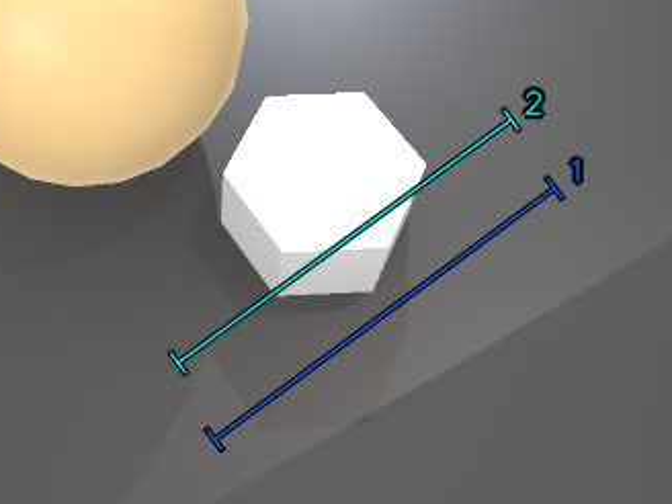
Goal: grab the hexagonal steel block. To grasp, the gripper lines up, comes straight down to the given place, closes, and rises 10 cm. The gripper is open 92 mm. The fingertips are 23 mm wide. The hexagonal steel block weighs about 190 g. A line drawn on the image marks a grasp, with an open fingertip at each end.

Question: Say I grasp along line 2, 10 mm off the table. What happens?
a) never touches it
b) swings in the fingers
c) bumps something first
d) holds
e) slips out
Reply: d
